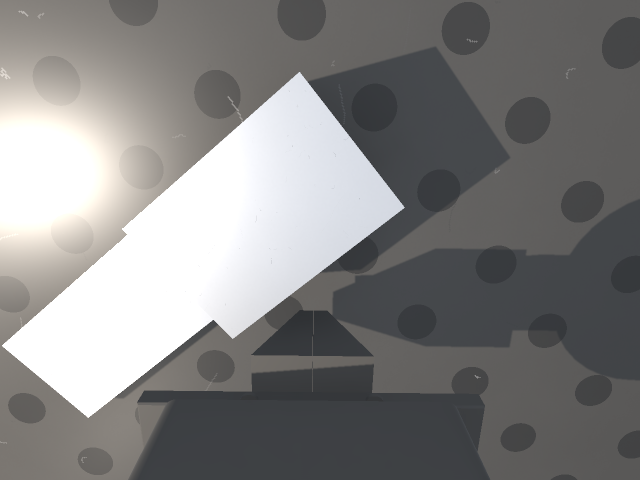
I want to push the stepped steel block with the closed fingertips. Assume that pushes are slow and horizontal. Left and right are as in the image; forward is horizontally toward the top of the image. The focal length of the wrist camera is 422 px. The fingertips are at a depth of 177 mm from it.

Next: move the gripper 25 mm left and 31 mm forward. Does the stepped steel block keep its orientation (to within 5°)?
Yes.
